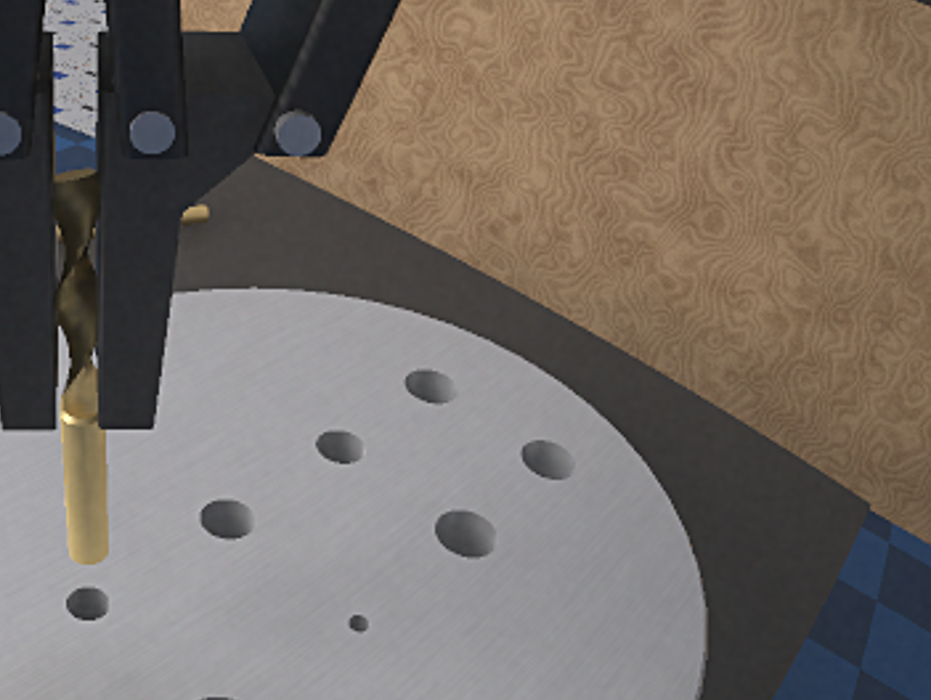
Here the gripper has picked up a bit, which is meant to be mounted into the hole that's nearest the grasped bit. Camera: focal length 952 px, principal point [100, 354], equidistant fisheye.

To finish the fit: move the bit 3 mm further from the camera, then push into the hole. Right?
Not yet. Tilt the bit's top 3° nearer to the camera, pivoting on its leading end. Then make that move, and slide it straight in.
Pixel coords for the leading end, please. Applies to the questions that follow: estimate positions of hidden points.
[88, 553]
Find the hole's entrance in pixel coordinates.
[88, 603]
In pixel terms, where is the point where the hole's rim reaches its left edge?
[66, 603]
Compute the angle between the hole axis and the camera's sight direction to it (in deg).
39°
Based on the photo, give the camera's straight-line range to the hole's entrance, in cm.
16.6 cm
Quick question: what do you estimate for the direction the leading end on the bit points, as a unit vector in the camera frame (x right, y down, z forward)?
[0.02, 0.84, 0.54]
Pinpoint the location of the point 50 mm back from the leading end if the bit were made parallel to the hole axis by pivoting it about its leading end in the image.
[88, 280]
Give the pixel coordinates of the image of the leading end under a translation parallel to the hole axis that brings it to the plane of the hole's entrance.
[89, 618]
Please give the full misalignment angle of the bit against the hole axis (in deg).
4°
